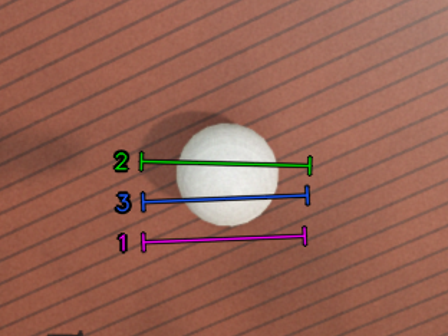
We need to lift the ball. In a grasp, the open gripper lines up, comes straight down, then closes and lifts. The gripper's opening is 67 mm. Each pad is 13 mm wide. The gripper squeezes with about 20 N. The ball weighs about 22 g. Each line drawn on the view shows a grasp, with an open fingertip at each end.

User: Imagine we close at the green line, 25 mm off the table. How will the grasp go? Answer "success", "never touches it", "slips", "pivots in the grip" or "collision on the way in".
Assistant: success
